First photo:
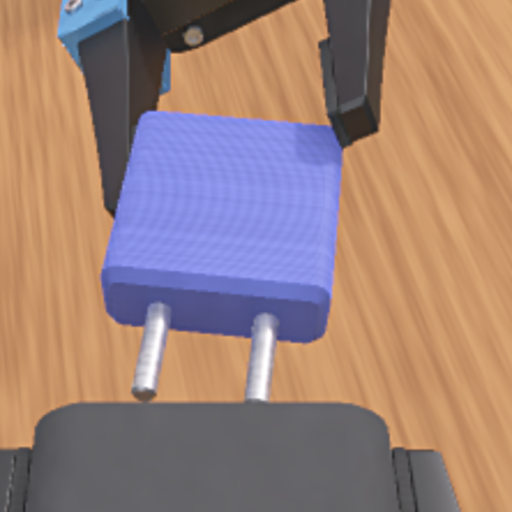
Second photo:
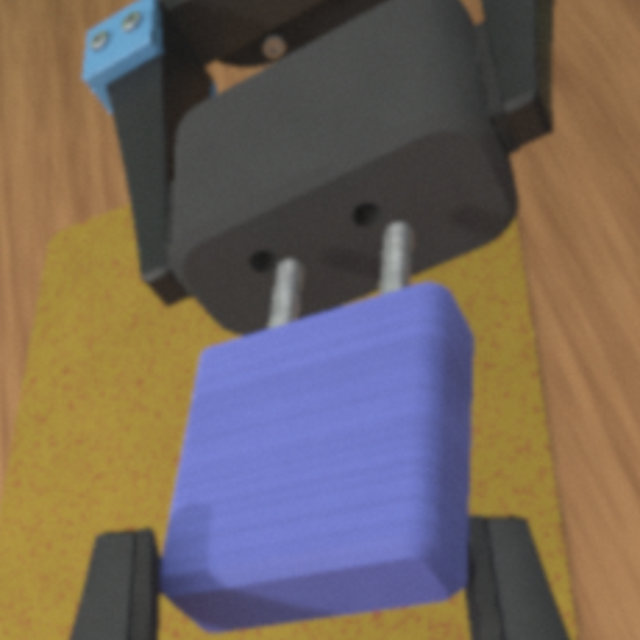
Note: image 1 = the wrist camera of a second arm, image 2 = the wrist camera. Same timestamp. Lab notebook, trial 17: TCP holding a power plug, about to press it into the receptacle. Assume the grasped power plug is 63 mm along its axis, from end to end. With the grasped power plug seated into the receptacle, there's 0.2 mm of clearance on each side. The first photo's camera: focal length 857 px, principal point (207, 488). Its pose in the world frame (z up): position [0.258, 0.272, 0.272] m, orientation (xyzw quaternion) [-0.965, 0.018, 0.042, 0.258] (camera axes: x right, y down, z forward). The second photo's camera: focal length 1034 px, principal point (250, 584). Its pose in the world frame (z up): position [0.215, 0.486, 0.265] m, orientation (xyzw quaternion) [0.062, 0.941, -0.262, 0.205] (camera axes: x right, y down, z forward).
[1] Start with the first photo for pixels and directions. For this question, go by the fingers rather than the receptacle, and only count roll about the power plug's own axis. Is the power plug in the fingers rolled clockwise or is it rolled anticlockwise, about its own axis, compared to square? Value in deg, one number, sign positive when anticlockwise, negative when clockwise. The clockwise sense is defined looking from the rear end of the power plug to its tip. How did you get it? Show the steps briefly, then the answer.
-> Across its tip, its midline runs from (130, 394) to (268, 409)
Square in the fingers, that would run from (140, 412) to (262, 390)
So it's rolled about 27° anticlockwise
=> +27

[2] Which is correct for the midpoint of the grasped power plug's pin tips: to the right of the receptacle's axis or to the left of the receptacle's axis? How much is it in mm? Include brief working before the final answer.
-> Tip at (199, 402), receptacle at (231, 434)
Gap along the axis ≈ 6.1 mm
Pushed straight in, it lands at (199, 432)
Its miss has a component of 32.7 px to the left
Scale that way ≈ 6.11 px/mm
Offset = 32.7 / 6.11 = 5.4 mm
=> left, 5.4 mm

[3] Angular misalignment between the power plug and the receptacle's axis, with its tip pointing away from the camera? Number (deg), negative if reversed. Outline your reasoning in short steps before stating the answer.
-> Tip at (199, 402)
50 mm back along its center line: (233, 189)
If it were straight, that would be at (199, 196)
The difference has a component of 7.5 px nearer to the camera
At about 4.14 px/mm, that's 7.5 / 4.14 = 1.8 mm
Its rear end leans asin(1.8 / 50) = 2° that way, so its tip points further from the camera
=> +2

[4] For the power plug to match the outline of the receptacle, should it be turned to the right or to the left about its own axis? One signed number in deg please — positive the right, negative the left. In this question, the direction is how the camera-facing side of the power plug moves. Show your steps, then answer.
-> Across its tip, its midline runs from (130, 394) to (268, 409)
Matched to the receptacle, that would run from (130, 394) to (268, 409)
So it's rolled about 0°
=> 0

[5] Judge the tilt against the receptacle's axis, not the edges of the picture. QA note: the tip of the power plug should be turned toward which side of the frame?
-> Right

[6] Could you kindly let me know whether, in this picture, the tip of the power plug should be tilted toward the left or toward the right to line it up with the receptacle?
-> The tip should be tilted toward the right.
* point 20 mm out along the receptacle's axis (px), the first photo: (229, 340)
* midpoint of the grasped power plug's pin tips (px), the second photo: (343, 249)
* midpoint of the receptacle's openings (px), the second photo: (313, 239)
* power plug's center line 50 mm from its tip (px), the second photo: (313, 514)
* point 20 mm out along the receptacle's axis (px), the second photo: (318, 329)
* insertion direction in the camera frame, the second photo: [-0.01, -0.86, 0.50]
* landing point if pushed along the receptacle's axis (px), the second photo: (341, 223)
